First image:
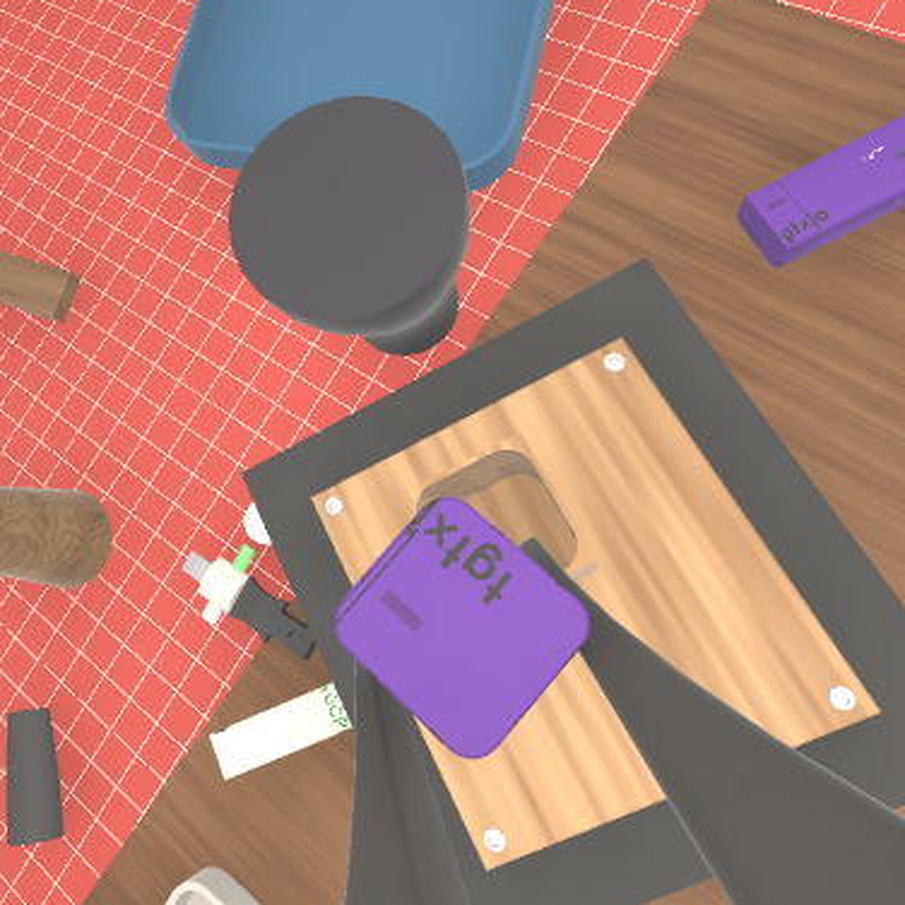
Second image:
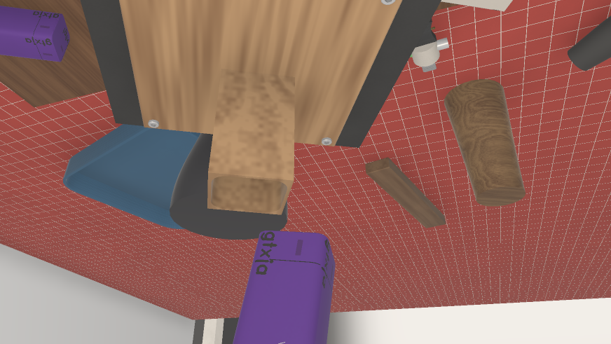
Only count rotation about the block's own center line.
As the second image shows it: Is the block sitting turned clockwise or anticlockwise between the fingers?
Anticlockwise
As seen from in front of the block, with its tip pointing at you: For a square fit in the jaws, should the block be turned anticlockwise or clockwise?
Anticlockwise
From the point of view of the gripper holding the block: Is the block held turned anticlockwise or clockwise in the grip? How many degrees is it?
Anticlockwise, 14 degrees
